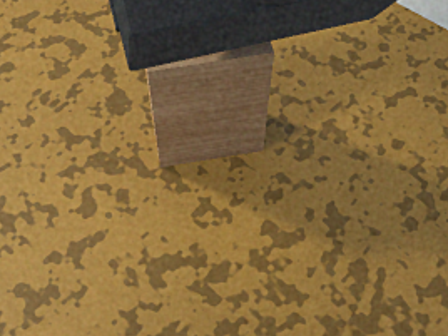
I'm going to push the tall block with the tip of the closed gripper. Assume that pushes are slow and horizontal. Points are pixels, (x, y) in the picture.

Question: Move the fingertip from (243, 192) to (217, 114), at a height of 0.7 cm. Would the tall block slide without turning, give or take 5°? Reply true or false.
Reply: false
